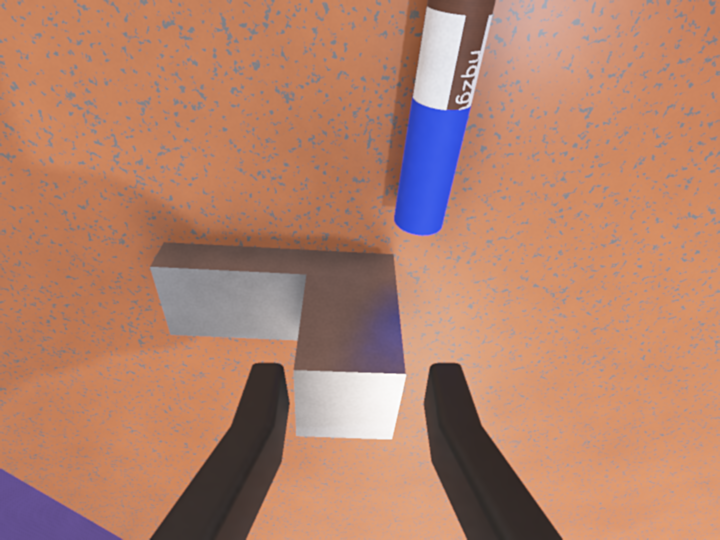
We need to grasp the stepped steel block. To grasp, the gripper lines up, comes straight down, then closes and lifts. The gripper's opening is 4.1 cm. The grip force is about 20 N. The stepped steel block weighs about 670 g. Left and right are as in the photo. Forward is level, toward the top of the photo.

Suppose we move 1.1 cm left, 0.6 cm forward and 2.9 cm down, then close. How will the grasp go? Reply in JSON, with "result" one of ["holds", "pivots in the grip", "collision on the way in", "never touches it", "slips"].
{"result": "collision on the way in"}

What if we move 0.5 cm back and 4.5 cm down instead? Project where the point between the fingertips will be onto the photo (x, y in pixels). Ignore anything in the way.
(356, 293)

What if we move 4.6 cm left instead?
(198, 386)
